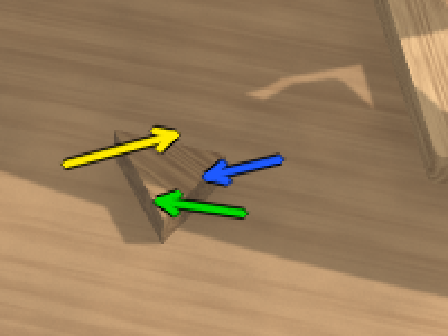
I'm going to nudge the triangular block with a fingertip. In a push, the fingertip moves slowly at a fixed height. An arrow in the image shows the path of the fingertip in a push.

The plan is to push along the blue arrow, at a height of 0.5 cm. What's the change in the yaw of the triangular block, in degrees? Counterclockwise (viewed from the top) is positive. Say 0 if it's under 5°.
0
